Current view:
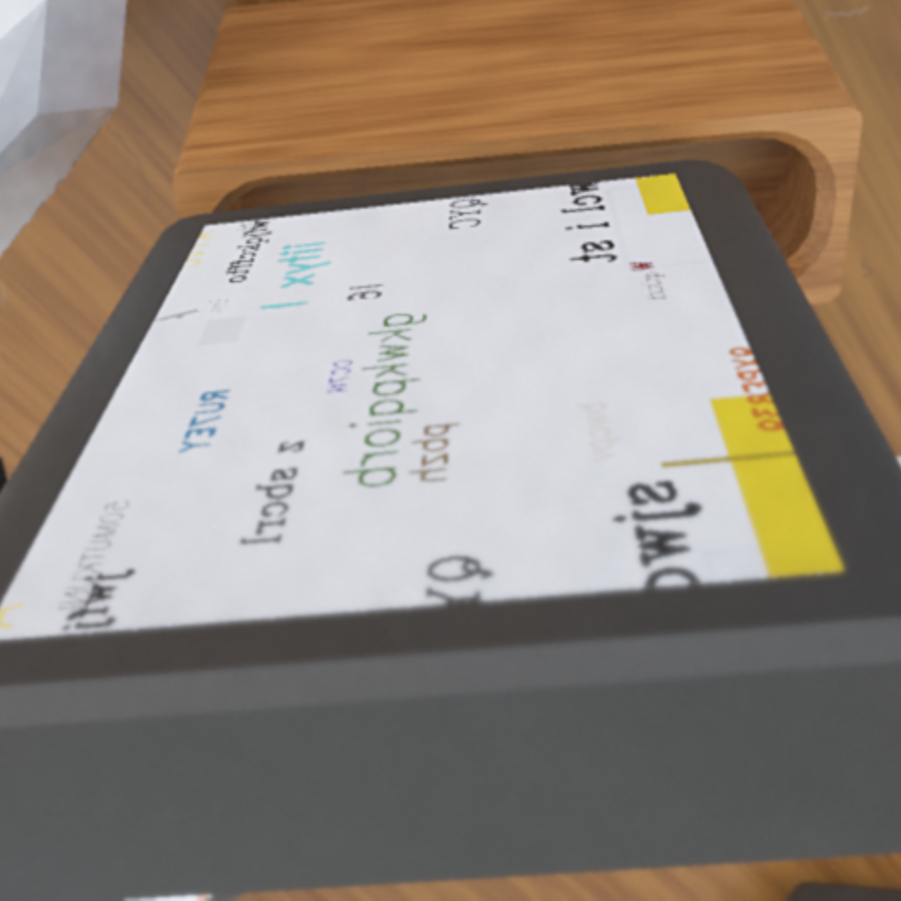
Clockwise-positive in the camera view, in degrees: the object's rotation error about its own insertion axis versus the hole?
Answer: -1.7°

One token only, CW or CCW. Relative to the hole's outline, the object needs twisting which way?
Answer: CW

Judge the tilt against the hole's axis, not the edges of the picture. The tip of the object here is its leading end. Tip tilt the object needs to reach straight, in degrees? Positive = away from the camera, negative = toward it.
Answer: -10.9°

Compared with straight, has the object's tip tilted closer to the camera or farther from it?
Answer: Farther from the camera.

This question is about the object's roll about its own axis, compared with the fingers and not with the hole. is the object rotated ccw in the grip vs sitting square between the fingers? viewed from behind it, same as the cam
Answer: yes

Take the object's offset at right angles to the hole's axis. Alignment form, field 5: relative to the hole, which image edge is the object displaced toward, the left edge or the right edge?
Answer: Left edge

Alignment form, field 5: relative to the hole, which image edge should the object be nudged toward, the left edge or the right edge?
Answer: Right edge
